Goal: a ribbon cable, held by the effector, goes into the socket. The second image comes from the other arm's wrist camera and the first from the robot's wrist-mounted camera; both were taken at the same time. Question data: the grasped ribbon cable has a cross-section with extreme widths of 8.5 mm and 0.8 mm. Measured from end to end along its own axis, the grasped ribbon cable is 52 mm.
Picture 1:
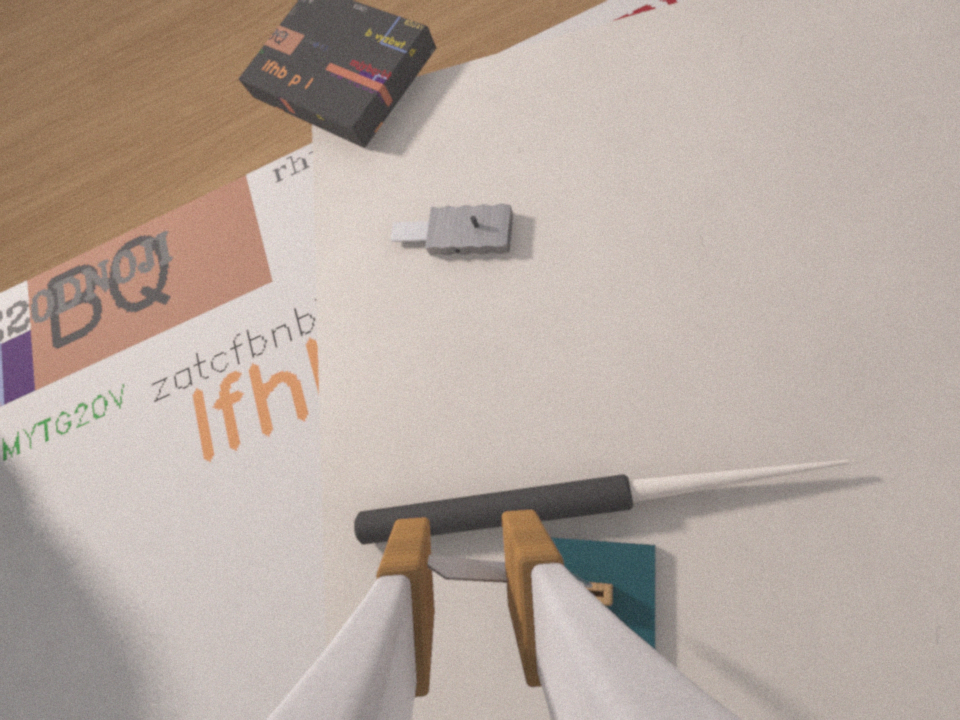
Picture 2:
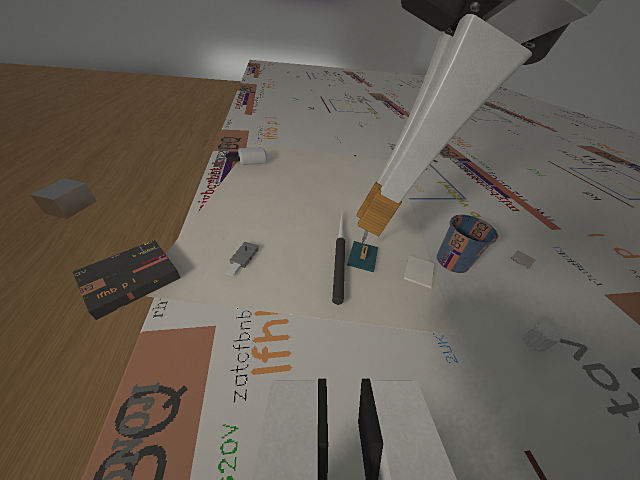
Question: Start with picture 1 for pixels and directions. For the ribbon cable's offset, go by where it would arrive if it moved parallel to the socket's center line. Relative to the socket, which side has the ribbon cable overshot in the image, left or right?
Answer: Left
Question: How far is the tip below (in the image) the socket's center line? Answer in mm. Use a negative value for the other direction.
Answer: -3
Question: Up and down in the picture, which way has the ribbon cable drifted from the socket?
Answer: Up
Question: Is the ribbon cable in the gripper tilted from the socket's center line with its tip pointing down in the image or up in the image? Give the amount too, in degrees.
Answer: Down, 2°
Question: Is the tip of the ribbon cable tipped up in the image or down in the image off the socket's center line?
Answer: Down
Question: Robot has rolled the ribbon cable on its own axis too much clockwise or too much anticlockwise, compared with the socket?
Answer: clockwise
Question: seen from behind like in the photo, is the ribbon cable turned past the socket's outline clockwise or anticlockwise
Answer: clockwise
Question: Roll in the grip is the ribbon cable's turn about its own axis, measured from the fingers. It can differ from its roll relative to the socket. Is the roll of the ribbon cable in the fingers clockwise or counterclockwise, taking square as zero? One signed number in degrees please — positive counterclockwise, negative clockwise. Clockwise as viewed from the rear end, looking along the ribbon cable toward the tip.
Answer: -33
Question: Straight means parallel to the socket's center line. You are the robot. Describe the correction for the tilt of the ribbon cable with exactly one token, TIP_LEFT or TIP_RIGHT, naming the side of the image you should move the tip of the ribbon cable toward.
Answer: TIP_LEFT
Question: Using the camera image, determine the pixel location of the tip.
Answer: [576, 577]
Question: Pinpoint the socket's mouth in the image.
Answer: [584, 592]
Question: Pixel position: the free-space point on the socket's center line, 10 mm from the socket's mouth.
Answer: [580, 593]
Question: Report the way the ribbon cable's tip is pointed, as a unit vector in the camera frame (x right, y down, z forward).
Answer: [0.58, 0.29, 0.76]
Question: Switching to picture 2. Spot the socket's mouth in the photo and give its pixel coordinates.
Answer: [364, 249]
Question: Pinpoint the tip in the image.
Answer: [363, 241]
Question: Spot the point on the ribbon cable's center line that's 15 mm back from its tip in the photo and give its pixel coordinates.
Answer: [365, 233]
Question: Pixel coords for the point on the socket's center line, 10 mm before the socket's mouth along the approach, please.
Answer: [367, 241]
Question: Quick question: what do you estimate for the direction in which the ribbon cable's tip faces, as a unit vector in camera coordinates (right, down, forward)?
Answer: [0.02, 0.47, 0.88]
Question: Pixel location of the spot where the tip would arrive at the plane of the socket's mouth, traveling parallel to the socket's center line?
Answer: [361, 249]
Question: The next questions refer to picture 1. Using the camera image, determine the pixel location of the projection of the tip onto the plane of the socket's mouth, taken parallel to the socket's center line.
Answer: [580, 577]
